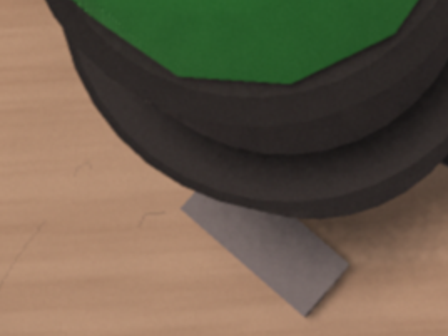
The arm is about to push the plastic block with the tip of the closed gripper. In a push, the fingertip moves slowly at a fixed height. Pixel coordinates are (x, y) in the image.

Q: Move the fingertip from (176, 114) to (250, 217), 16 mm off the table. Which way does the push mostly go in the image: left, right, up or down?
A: down

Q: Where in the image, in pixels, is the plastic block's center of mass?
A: (267, 240)

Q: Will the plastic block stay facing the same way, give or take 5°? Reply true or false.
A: true
